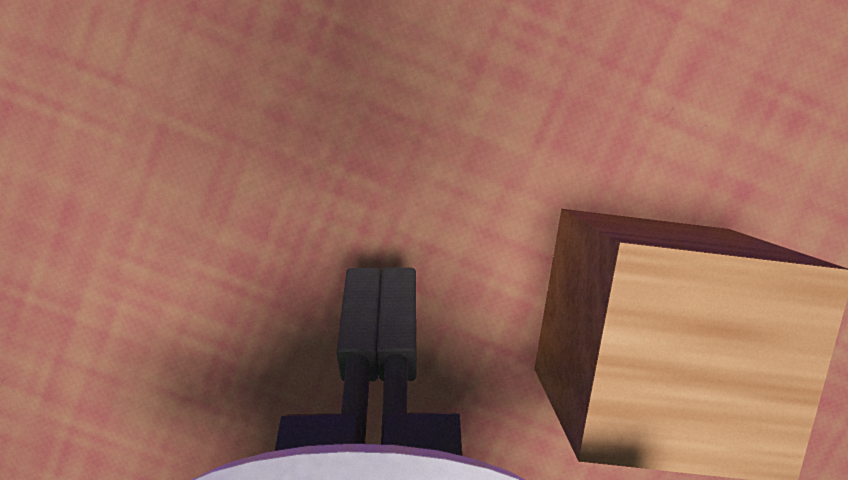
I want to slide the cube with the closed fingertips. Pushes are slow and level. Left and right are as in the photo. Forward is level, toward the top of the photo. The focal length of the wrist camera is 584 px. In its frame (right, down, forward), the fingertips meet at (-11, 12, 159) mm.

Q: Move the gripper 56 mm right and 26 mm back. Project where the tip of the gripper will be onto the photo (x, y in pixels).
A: (581, 370)

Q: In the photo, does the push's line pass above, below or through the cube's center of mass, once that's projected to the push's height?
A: Below it

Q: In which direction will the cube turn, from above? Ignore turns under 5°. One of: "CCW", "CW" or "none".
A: CCW

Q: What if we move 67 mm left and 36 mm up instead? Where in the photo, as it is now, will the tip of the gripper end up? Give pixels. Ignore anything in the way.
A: (54, 327)

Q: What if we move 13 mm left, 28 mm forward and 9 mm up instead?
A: (326, 185)

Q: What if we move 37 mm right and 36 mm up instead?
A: (548, 328)
